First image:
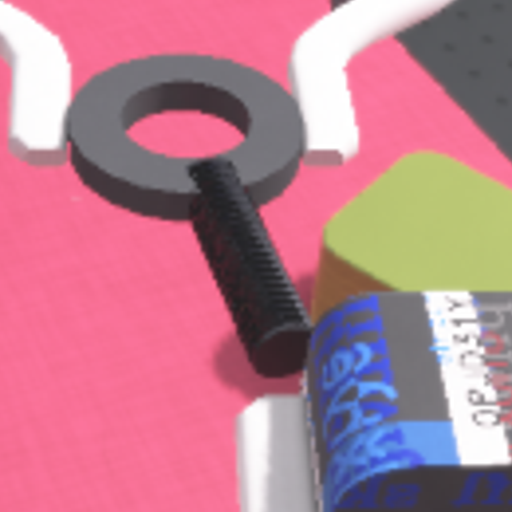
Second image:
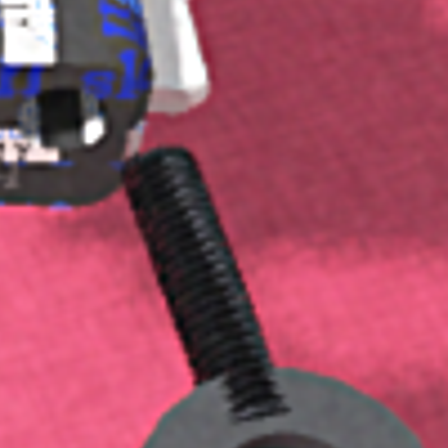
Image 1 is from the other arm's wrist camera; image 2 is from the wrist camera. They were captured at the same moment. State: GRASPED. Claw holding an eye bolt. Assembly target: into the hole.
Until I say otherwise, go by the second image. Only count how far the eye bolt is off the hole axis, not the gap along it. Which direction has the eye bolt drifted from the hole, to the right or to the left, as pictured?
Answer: It has drifted to the right.
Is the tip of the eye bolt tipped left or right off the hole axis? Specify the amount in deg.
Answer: 11° left
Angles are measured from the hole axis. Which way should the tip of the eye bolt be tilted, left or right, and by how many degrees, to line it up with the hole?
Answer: Right, 11 degrees
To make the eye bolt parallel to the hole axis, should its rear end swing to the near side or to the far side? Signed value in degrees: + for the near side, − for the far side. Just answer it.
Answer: 7
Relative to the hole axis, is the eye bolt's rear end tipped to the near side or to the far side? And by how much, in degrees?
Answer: 7° to the far side
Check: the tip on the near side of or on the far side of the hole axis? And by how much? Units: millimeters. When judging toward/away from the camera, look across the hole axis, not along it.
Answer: 6.4 mm to the far side
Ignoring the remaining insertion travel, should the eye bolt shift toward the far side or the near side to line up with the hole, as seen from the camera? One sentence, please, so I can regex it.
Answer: It should shift toward the near side.
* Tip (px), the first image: (286, 354)
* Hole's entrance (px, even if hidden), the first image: (388, 342)
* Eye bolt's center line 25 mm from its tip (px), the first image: (218, 205)
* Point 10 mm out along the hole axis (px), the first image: (374, 270)
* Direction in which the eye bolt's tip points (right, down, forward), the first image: [0.21, 0.66, -0.72]
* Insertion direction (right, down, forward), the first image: [0.00, 0.73, -0.68]
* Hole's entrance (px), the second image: (61, 119)
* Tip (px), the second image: (157, 167)
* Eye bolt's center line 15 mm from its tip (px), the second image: (205, 293)
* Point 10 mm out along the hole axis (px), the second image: (70, 197)
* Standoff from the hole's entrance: 2.1 mm
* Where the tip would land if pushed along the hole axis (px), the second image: (155, 151)
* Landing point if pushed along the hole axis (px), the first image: (288, 369)
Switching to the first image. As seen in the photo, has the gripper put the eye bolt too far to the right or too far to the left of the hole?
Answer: It has put it too far to the left.
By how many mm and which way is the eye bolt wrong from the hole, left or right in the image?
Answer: 10.7 mm left
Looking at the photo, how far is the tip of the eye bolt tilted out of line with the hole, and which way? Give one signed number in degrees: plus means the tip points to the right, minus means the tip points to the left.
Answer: 13°
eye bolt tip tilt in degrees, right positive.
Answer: 13
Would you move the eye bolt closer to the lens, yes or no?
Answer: Yes
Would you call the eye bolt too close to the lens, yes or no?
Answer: No
